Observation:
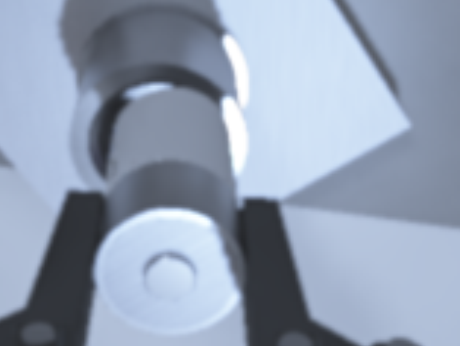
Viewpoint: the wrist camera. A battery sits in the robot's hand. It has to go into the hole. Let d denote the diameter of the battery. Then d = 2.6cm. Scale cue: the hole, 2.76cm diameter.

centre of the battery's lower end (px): (172,140)
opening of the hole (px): (156,144)
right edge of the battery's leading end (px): (231,144)
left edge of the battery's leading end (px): (113,137)
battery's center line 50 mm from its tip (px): (170,275)
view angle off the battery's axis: 27 degrees
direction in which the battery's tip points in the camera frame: [0.00, -0.47, 0.89]
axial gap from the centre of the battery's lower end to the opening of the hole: 6 mm
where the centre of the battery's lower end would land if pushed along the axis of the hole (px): (173,128)
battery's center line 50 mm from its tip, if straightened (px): (166,275)
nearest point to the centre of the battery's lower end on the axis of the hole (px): (155,157)
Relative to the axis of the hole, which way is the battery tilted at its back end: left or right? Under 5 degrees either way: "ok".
ok
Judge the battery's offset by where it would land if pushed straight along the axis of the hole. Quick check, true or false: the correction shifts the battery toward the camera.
False
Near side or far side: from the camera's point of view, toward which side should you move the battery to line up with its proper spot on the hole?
Far side
